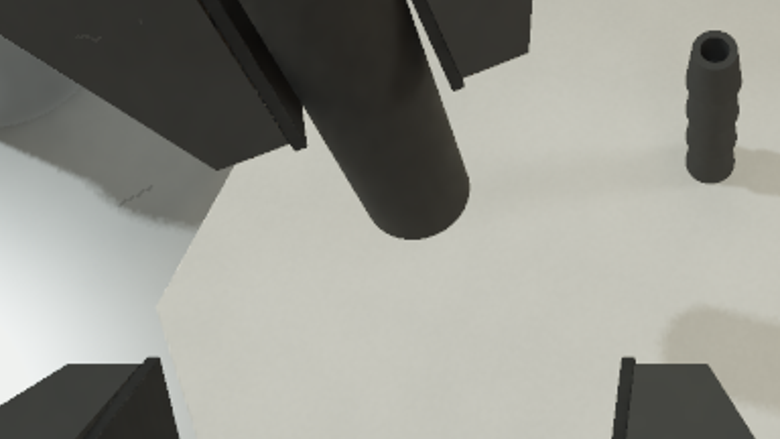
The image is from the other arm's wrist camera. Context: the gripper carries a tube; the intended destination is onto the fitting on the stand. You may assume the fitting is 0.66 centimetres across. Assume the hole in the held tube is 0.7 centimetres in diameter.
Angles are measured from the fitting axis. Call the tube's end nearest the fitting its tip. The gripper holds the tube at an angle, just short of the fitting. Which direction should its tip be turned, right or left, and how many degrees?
Right, 2 degrees
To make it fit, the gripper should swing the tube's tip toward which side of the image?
Right
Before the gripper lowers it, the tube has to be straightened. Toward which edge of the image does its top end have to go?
Left
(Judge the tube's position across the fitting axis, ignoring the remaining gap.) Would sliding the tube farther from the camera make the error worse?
No
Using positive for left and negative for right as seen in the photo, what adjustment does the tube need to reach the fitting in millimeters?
-33 mm
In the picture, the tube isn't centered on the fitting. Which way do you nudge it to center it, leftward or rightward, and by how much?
Rightward, 33 mm
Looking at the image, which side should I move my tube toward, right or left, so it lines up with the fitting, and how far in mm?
Right, 33 mm
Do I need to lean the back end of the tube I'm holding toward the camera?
No.
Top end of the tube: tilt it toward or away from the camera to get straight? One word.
away
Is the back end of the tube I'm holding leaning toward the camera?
Yes.
